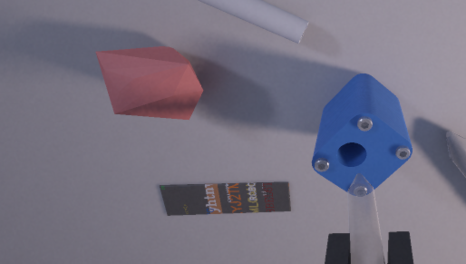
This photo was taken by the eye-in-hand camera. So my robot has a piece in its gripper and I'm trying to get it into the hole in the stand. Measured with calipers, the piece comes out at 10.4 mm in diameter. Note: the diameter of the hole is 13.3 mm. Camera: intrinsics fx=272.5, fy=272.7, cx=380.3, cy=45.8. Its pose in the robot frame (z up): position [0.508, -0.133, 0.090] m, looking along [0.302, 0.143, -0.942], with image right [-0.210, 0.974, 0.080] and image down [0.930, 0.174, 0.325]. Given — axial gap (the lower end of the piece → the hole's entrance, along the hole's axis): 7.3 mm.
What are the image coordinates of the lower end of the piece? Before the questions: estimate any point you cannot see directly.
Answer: x=359, y=175

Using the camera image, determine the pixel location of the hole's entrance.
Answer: x=351, y=154

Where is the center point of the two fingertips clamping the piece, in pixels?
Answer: x=369, y=252

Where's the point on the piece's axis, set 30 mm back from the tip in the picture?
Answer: x=365, y=242

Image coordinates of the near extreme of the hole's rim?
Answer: x=351, y=142

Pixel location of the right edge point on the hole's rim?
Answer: x=366, y=154

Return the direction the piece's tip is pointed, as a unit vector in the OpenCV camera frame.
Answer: [-0.14, -0.25, 0.96]

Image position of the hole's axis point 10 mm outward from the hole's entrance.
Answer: x=351, y=172

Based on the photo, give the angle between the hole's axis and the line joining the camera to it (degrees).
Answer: 40.6°

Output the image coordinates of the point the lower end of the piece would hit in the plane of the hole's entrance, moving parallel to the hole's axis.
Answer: x=359, y=163

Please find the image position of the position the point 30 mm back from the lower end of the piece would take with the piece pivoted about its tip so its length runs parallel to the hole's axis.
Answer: x=359, y=248

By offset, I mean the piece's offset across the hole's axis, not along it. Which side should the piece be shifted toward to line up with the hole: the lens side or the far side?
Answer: the lens side

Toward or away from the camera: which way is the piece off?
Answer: Away from the camera

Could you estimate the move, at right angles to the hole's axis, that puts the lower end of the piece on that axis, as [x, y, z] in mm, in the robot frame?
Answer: [-4.0, -4.1, 0.0]

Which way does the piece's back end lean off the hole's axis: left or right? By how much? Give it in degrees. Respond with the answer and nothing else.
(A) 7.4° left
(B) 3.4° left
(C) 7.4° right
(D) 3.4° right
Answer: D

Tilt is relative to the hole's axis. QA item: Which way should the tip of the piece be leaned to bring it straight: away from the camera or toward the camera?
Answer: The tip should be leaned 4.2° toward the camera.

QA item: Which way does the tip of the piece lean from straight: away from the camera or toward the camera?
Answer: The tip leans 4.2° away from the camera.

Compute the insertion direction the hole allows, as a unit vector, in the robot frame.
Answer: [0.00, 0.00, -1.00]

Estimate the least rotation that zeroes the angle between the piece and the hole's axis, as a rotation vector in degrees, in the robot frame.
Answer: [3, 5, 0]

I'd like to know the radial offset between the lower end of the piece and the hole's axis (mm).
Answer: 5.7 mm
